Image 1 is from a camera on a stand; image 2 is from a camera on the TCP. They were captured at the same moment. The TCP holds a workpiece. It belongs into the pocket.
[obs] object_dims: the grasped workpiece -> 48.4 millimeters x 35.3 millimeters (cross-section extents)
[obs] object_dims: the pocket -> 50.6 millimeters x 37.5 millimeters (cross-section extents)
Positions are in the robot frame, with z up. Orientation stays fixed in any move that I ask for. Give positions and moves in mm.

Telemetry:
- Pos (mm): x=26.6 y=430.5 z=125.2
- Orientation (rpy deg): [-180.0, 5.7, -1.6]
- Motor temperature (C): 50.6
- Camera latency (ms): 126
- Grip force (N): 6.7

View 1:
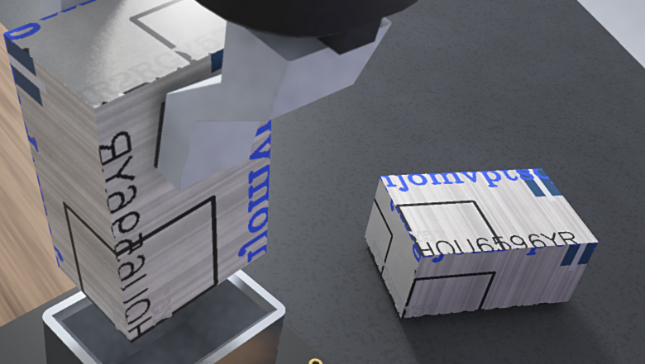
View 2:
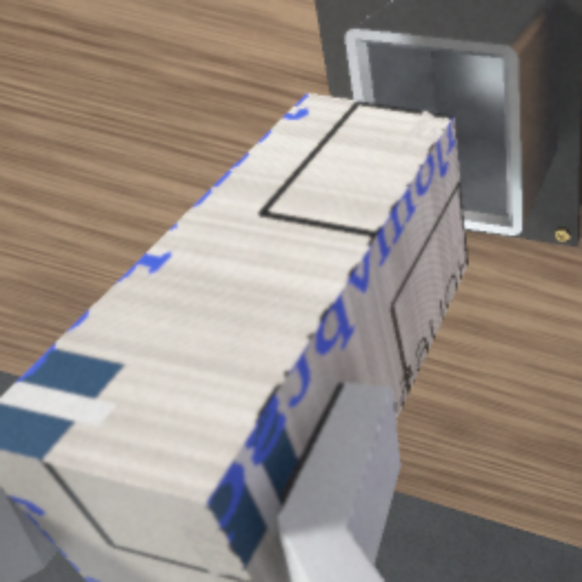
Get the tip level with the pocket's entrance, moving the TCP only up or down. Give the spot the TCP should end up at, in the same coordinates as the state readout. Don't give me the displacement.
x=26.6 y=430.5 z=103.9
